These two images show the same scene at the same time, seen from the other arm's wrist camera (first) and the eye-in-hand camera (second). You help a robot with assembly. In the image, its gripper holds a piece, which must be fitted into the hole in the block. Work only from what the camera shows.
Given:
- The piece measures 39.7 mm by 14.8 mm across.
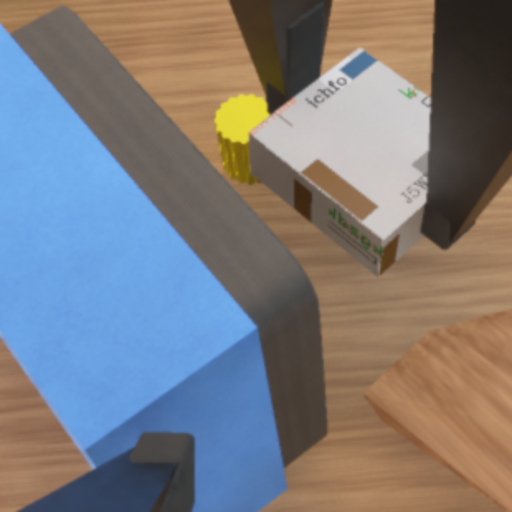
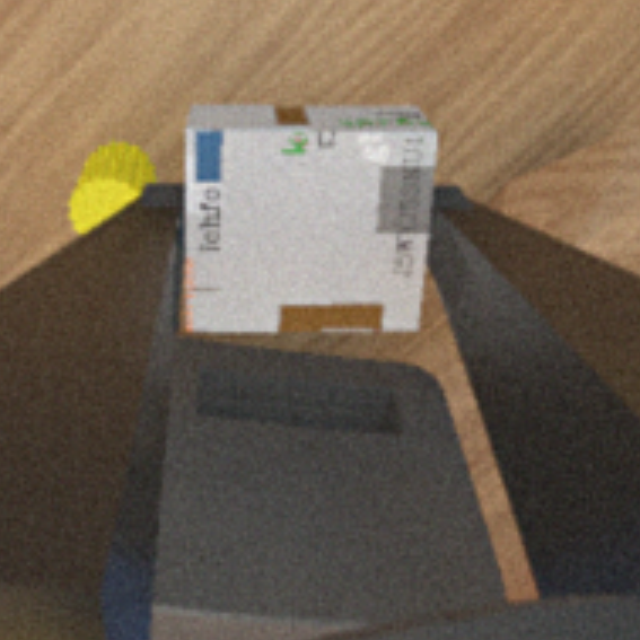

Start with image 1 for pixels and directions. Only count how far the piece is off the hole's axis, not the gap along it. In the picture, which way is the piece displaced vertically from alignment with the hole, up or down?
Up
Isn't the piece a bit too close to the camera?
Yes
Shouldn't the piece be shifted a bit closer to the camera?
No
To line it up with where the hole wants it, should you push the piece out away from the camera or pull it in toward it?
Push out
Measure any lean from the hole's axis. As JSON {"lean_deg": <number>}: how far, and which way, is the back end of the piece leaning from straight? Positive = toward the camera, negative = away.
{"lean_deg": -8}
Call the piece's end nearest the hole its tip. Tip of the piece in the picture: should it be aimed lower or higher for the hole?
higher
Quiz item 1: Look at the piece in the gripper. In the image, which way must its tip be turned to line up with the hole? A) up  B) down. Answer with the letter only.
A
